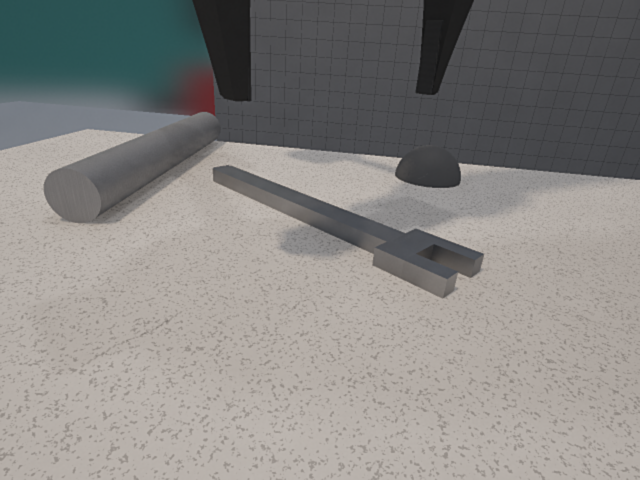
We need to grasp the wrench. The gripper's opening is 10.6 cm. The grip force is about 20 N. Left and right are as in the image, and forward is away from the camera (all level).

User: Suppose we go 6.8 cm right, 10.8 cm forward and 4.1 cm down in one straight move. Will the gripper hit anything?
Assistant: No.
